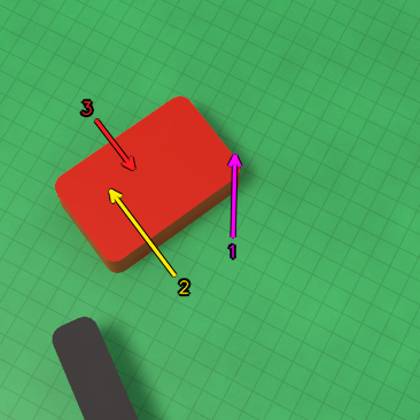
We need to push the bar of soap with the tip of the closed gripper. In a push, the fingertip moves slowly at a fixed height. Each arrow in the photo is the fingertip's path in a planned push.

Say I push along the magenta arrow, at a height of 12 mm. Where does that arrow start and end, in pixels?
From (233, 236) to (235, 156)

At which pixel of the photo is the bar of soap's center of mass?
(149, 184)

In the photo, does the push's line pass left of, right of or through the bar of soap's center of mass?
Right of it

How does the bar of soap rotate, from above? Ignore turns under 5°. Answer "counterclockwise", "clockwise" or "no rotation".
counterclockwise
